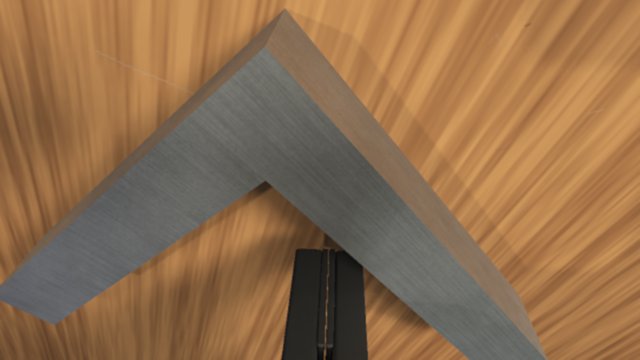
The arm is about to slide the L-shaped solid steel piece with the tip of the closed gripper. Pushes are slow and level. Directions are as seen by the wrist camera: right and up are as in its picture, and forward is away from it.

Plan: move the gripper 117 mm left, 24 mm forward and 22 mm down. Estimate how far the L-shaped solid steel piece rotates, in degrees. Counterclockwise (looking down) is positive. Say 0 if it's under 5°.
0
